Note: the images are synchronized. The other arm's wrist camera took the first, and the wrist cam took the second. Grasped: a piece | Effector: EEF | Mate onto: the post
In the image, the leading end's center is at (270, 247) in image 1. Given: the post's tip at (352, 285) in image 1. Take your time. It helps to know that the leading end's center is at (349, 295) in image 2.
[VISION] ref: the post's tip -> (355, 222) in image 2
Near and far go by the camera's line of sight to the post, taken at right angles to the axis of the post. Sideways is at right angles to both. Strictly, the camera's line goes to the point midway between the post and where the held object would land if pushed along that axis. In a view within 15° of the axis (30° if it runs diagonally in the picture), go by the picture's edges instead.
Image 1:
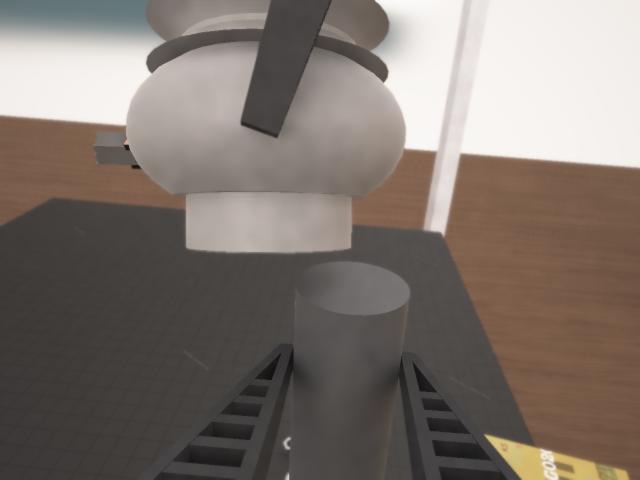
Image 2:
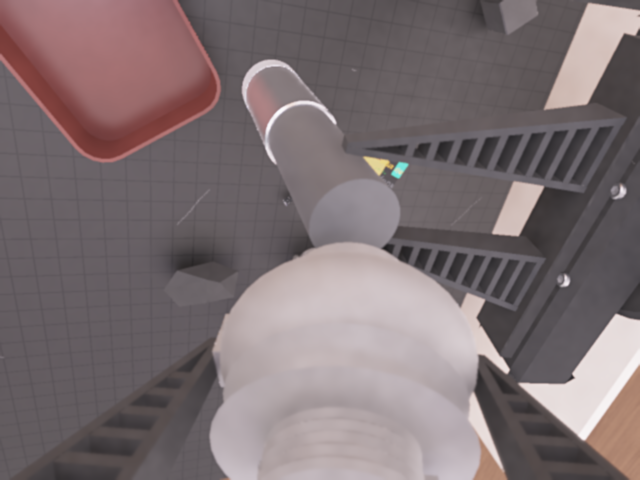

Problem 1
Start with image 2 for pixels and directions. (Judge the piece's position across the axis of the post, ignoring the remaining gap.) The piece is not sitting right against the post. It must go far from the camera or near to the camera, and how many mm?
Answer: Near to the camera, by 15.1 mm.
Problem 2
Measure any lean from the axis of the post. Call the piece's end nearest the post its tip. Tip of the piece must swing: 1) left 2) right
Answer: 1
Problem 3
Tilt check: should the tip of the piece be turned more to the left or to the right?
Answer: left
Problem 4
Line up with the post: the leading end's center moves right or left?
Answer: right
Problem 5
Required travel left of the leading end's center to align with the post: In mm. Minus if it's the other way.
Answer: -11.0
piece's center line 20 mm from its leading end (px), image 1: (270, 155)
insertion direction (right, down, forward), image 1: [-0.05, 0.93, 0.37]
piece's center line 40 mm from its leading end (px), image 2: (343, 426)
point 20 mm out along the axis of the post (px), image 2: (383, 266)
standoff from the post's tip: 7.6 mm
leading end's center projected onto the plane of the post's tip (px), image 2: (340, 278)
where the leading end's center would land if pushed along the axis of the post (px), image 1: (269, 278)
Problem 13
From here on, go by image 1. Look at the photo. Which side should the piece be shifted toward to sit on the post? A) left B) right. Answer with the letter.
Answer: B
